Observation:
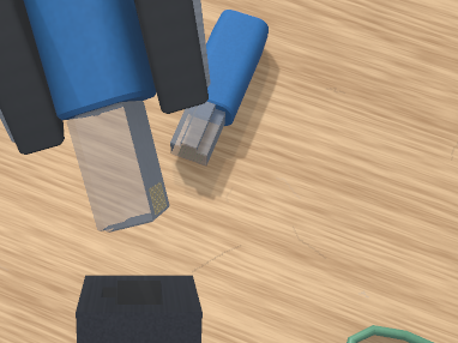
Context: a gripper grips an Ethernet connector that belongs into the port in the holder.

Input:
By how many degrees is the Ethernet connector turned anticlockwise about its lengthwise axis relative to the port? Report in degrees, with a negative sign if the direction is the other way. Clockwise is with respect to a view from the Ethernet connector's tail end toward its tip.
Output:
-13

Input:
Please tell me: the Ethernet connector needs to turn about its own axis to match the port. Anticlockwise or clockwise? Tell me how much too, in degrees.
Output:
13 degrees anticlockwise

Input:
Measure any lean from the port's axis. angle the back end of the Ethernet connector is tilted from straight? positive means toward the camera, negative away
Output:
-5°

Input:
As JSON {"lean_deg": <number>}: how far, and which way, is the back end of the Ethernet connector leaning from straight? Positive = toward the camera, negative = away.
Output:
{"lean_deg": -5}

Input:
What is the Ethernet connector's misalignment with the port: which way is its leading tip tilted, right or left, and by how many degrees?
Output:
Right, 15 degrees

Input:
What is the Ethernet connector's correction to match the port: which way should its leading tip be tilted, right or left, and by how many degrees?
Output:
Left, 15 degrees

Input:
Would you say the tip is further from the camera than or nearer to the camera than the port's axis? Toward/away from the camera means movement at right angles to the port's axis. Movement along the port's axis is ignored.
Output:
Nearer

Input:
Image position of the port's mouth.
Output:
(139, 292)

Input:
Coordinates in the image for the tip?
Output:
(139, 219)

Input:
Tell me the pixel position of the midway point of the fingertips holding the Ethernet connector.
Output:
(109, 105)

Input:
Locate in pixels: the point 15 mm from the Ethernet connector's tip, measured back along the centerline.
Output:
(110, 107)

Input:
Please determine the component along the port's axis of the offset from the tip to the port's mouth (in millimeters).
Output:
12

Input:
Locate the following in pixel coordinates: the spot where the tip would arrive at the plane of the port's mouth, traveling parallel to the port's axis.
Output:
(139, 300)

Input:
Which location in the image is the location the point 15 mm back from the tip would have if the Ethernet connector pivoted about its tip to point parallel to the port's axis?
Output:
(139, 103)
